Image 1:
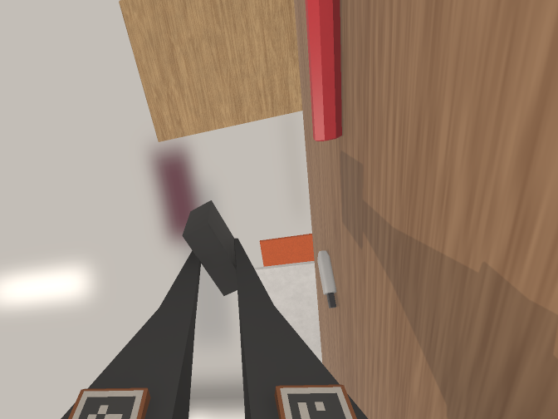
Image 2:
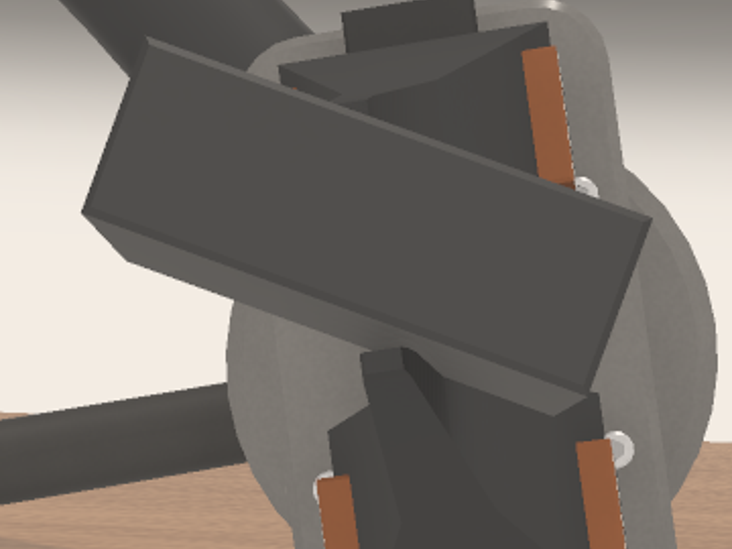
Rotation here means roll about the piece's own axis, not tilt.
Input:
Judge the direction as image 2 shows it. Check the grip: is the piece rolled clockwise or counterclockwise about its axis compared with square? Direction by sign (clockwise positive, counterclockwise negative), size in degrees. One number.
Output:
+28
